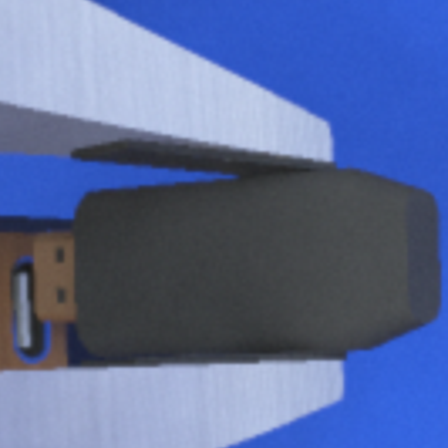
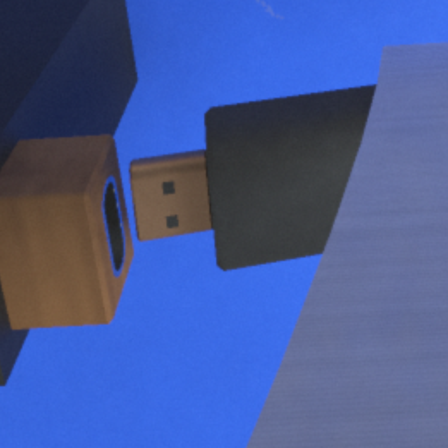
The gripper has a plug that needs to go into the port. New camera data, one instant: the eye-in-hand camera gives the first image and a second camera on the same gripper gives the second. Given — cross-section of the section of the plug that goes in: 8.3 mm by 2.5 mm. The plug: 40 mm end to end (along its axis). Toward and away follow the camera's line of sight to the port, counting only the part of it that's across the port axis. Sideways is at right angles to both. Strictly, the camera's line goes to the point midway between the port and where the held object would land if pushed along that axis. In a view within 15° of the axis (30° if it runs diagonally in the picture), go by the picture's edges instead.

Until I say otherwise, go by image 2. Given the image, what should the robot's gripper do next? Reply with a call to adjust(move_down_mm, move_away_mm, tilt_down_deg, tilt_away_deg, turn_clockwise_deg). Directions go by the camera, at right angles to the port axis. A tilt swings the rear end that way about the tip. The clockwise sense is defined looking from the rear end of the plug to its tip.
adjust(2.0, 2.0, 5, -9, 0)
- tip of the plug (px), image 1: [42, 277]
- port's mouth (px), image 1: [30, 310]
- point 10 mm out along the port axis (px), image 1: [99, 302]
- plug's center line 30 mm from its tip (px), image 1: [318, 262]
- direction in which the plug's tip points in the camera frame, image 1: [-0.89, 0.02, 0.46]
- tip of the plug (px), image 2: [133, 201]
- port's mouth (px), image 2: [113, 226]
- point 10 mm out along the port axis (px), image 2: [220, 220]
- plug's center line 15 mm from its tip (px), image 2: [295, 176]
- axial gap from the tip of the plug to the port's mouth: 2.4 mm
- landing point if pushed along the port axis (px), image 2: [108, 202]
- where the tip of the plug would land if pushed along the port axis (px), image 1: [26, 279]
